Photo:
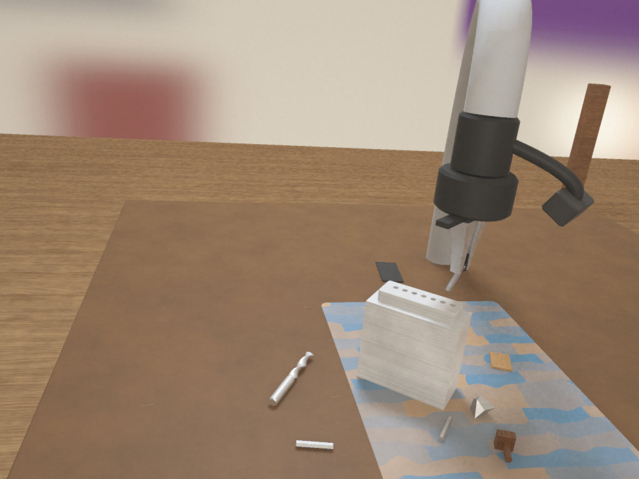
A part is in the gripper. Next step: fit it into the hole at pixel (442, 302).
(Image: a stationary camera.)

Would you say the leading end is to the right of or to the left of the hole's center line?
right
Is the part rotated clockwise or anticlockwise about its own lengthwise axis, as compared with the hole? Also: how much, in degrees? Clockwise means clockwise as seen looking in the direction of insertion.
Can't tell exactly from this view: probably between 66° clockwise and 11° anticlockwise. I'd look again from closer, or from another side.
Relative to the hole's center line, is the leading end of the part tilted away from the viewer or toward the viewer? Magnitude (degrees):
5° away
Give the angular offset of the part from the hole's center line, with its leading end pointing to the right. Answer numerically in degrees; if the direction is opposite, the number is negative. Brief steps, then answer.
Leading end at (447, 289)
20 mm back along its center line: (456, 276)
If it were straight, that would be at (450, 273)
The difference has a component of 5.6 px to the right
At about 0.93 px/mm, that's 5.6 / 0.93 = 6.0 mm
Its tail end leans asin(6.0 / 20) = 17° that way, so its leading end points to the left
Final answer: -17
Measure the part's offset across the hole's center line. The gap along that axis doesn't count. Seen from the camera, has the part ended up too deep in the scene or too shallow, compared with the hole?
Too deep
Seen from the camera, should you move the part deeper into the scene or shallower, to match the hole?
Shallower
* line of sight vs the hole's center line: 64°
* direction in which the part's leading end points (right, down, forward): [-0.34, 0.79, 0.50]
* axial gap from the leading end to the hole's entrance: 1.0 mm
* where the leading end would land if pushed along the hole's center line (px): (447, 290)
